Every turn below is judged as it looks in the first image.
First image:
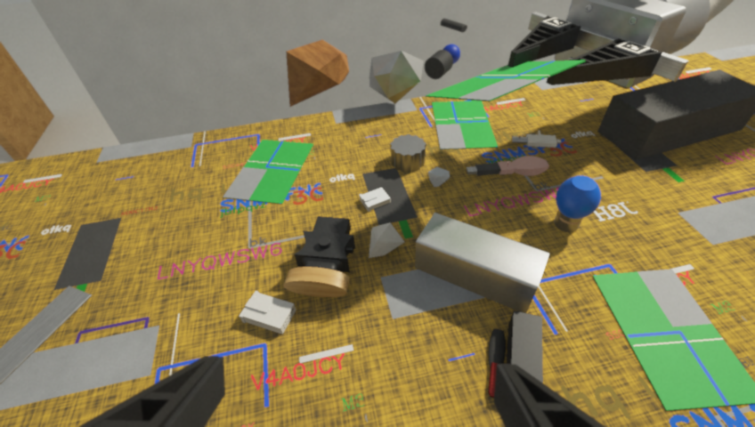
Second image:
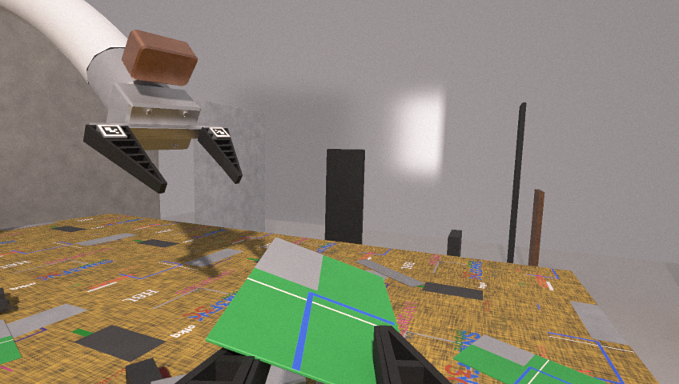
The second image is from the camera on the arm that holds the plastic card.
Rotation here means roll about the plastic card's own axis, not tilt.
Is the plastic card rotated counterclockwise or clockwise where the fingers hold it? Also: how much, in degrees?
counterclockwise, 20 deg

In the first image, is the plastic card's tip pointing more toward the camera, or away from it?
toward

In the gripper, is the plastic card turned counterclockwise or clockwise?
counterclockwise

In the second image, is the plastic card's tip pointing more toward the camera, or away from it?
away
